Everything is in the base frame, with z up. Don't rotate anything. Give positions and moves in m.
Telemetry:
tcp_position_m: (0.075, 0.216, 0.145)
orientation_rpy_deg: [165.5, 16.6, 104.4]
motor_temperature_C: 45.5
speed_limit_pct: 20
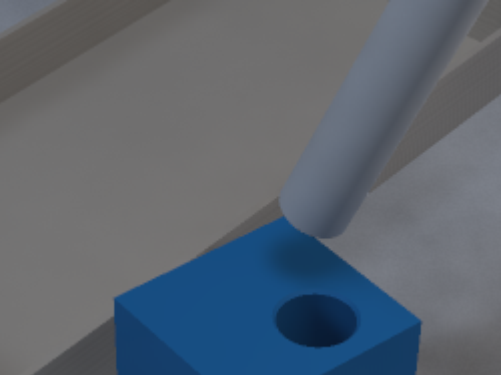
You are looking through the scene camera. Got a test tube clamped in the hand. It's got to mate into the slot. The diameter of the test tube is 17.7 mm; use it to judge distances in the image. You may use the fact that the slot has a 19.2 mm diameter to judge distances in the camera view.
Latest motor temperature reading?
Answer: 45.5 C
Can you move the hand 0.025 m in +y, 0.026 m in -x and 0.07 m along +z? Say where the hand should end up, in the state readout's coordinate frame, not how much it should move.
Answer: (0.049, 0.241, 0.215)
